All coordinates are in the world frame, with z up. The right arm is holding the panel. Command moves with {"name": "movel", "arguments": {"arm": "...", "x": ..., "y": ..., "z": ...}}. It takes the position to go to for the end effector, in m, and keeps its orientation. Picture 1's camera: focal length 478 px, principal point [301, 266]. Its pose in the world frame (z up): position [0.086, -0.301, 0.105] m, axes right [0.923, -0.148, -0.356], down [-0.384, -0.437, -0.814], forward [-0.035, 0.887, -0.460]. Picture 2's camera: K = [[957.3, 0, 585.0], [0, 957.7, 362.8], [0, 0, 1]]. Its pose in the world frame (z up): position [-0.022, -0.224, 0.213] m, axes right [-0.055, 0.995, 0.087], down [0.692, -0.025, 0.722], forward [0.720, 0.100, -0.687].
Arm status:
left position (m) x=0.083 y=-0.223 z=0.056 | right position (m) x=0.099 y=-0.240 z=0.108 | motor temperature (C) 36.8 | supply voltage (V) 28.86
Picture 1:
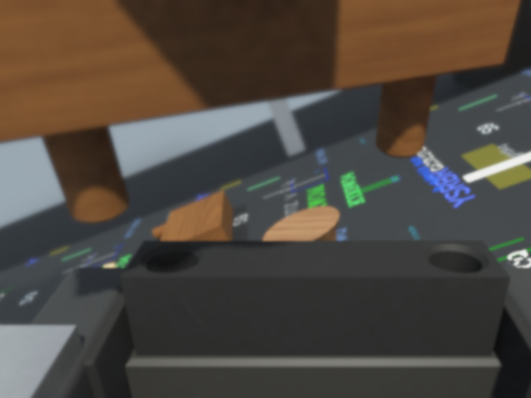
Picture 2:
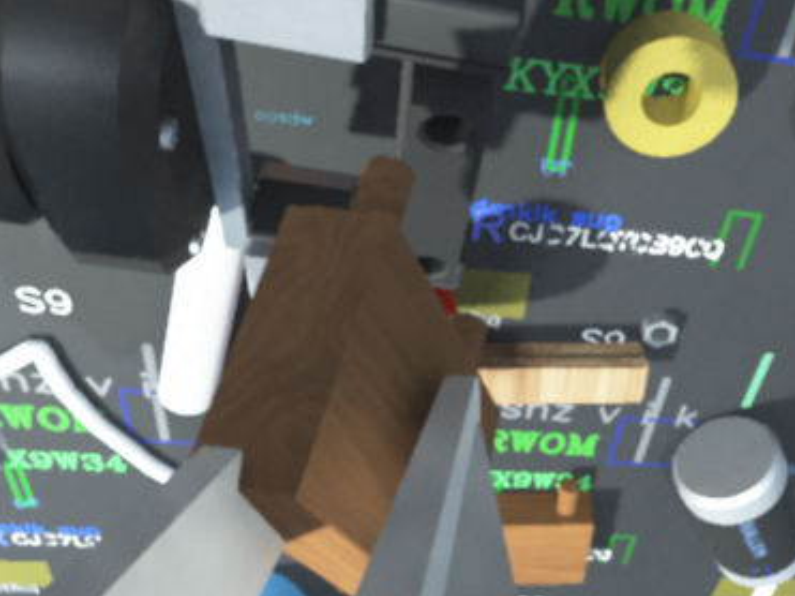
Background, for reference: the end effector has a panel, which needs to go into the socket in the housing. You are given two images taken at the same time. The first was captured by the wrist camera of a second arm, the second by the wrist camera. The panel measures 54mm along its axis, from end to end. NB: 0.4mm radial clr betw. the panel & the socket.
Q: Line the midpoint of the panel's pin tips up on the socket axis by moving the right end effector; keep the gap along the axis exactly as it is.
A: {"name": "movel", "arguments": {"arm": "right", "x": 0.106, "y": -0.241, "z": 0.105}}

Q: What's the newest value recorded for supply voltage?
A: 28.86 V
